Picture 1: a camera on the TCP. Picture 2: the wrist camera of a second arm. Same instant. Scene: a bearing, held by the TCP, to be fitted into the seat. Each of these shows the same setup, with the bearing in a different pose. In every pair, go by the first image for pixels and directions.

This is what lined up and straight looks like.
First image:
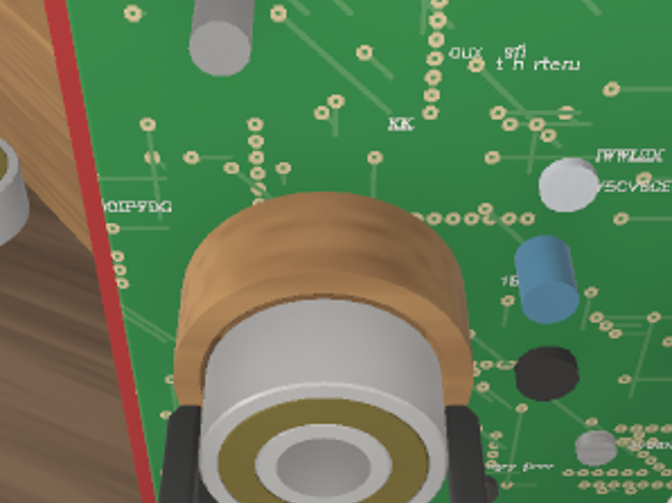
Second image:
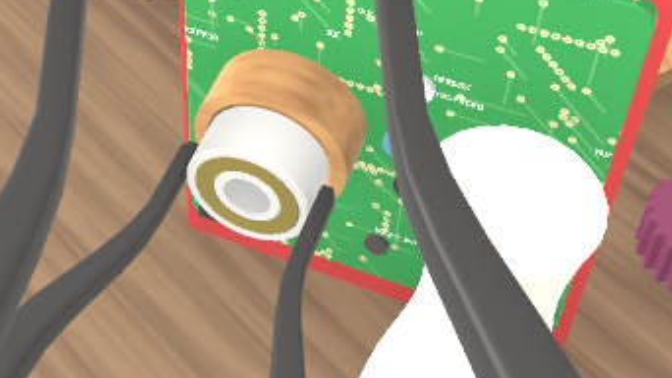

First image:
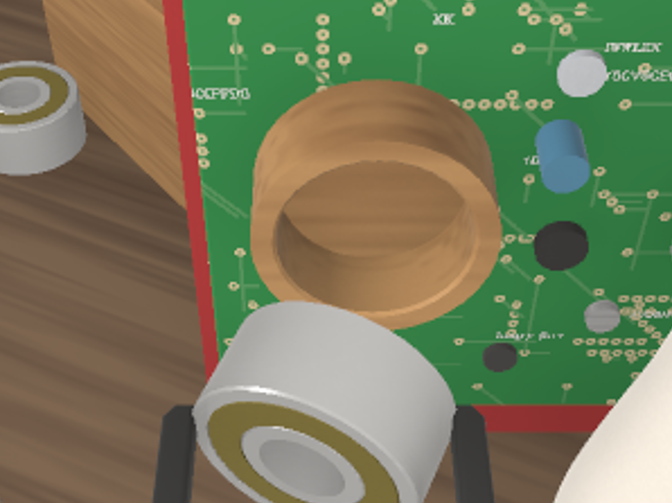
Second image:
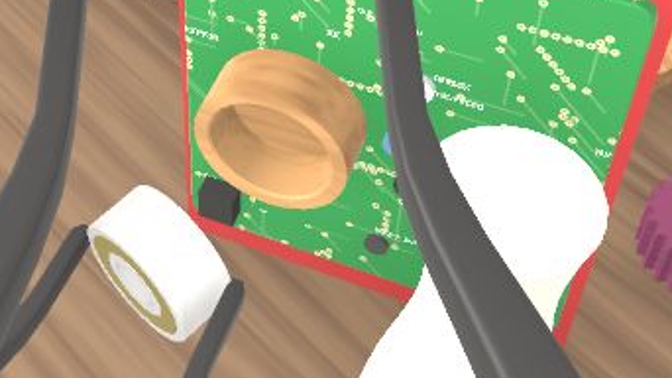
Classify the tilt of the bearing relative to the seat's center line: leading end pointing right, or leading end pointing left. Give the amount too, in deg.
23° right
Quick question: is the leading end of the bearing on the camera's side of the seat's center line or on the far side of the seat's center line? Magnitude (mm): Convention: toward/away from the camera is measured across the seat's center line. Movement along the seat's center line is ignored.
8.1 mm to the camera's side
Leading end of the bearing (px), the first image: (344, 383)
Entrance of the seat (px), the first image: (375, 244)
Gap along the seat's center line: 32.0 mm

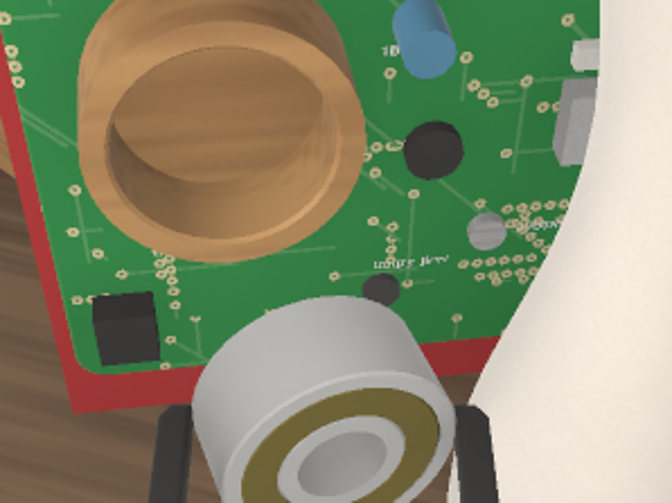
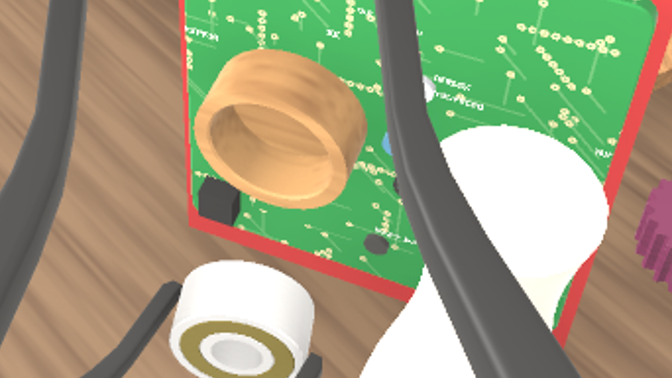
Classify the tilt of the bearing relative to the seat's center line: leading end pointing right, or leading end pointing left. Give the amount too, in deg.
12° left
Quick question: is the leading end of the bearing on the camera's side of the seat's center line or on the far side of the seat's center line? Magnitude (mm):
14.2 mm to the far side
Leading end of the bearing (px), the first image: (306, 387)
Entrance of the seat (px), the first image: (224, 152)
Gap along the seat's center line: 26.0 mm
